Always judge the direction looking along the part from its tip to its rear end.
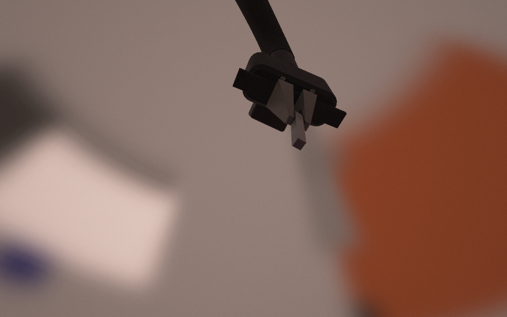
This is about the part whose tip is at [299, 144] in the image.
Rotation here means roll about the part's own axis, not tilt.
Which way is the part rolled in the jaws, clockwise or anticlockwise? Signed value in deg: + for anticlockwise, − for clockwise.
-6
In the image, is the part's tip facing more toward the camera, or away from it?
toward
